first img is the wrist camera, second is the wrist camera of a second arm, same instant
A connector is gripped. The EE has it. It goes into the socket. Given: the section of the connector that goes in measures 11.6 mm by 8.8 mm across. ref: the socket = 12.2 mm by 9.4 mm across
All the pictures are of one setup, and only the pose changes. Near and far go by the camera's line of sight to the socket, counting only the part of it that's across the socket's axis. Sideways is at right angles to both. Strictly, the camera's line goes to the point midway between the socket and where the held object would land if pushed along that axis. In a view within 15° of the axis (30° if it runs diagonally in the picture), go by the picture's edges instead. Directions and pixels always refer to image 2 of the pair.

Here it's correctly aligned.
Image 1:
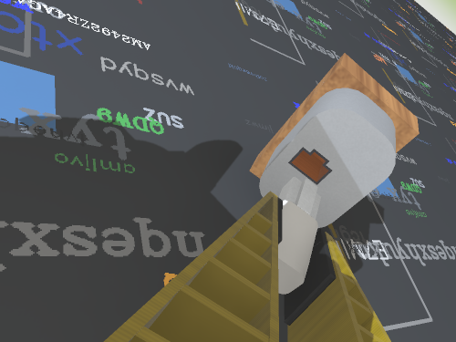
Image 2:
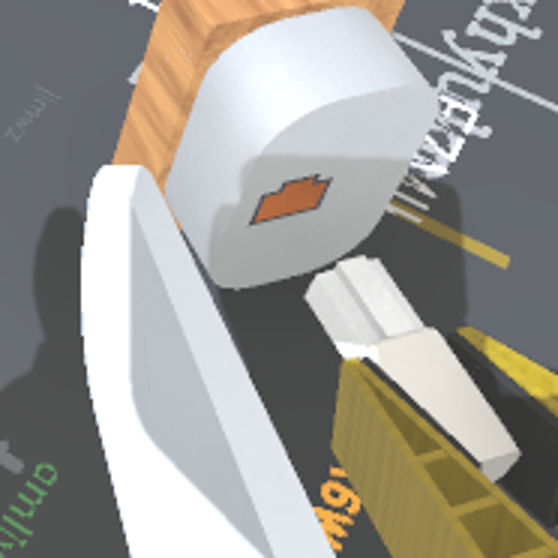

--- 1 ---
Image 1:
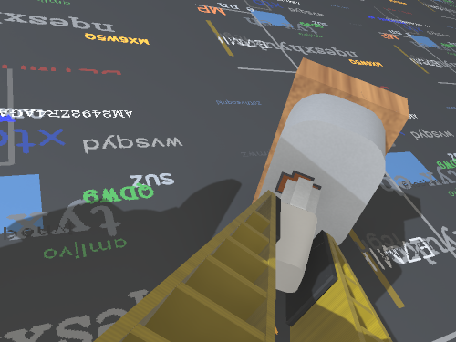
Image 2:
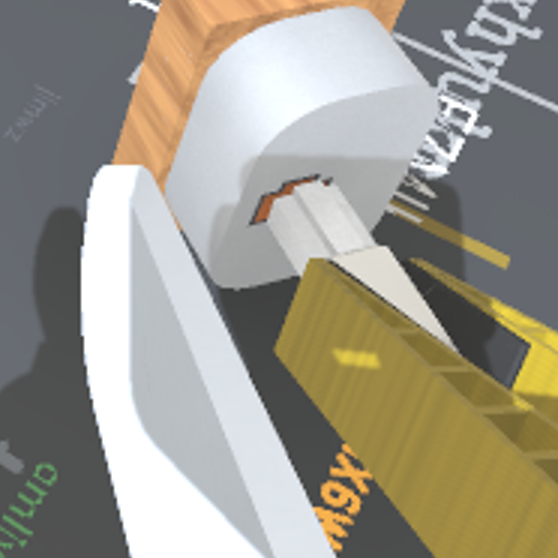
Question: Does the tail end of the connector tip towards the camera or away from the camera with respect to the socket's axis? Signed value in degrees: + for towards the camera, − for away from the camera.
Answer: 3
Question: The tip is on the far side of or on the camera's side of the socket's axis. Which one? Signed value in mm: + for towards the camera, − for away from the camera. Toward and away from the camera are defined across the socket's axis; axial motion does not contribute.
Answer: -1.0
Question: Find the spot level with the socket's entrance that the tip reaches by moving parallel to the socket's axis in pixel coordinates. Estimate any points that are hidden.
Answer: [298, 200]

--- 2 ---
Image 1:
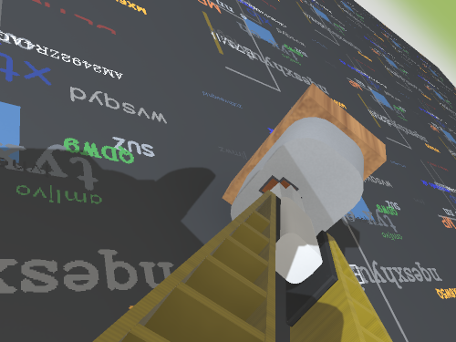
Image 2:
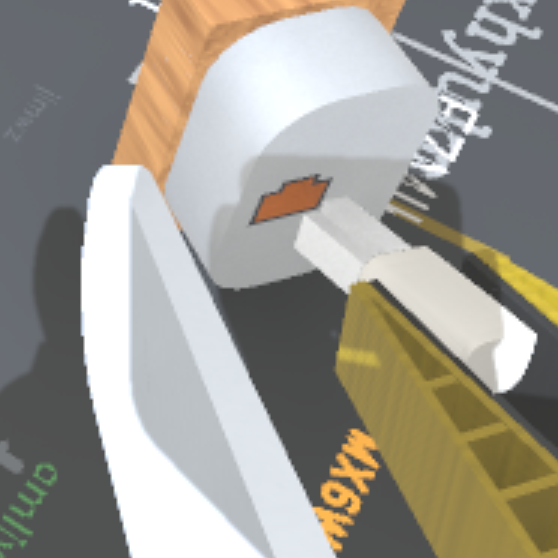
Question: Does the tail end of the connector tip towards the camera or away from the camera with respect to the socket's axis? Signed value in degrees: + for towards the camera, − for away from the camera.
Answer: 11
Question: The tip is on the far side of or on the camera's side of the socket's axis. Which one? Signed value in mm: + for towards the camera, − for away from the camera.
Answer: 3.8
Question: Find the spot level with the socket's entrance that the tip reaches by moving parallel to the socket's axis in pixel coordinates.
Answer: [298, 185]

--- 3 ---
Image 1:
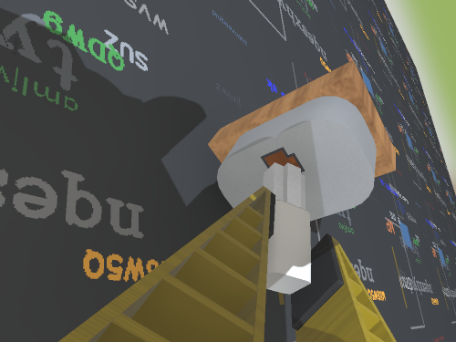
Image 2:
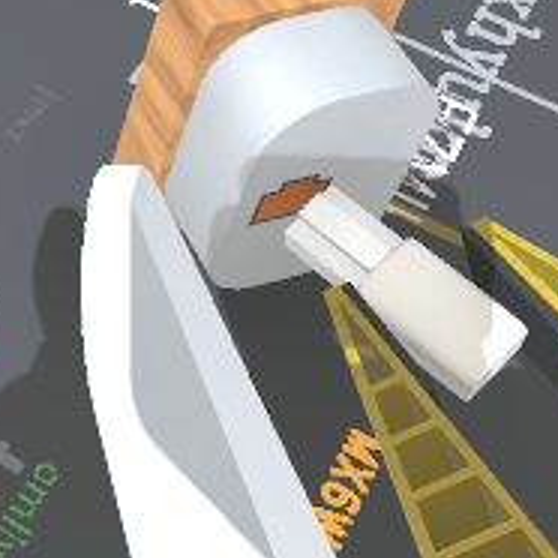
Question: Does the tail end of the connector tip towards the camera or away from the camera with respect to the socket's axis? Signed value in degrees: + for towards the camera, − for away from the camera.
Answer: -12
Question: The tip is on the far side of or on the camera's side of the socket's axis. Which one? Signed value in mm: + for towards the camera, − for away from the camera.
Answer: 1.6
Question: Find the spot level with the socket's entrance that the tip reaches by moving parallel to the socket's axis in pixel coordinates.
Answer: [293, 195]
